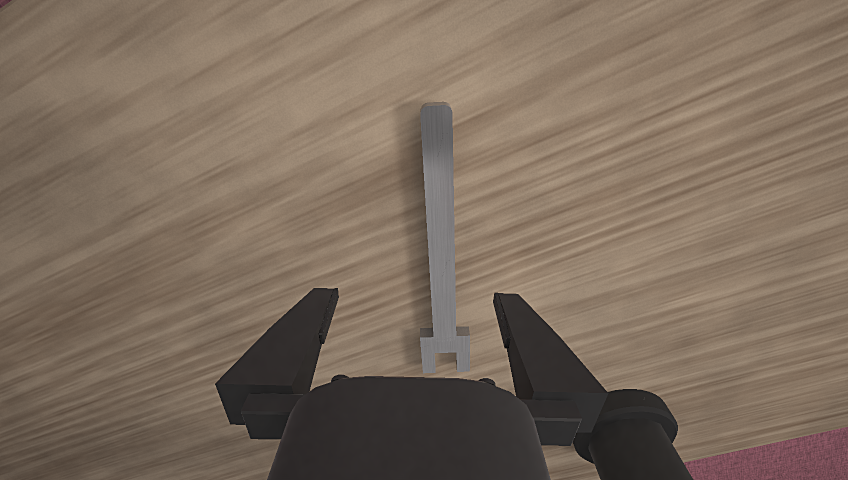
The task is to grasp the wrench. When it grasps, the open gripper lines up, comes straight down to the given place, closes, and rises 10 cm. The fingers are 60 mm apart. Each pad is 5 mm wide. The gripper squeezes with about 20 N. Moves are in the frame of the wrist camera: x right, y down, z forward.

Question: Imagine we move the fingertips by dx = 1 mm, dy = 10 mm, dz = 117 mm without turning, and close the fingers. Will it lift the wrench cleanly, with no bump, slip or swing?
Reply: Yes

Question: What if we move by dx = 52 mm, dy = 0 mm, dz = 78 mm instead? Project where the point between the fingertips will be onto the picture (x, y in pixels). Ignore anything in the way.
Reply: [505, 275]

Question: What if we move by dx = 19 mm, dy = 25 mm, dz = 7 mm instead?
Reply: [463, 352]

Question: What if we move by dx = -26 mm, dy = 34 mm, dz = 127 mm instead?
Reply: [383, 315]

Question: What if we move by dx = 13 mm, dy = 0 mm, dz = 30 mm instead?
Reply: [445, 285]

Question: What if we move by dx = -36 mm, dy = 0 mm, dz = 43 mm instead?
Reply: [347, 281]

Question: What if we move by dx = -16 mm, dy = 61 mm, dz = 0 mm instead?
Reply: [375, 452]

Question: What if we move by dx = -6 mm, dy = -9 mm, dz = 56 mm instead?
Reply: [408, 262]

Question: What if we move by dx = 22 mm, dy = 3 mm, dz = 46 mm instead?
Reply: [460, 287]
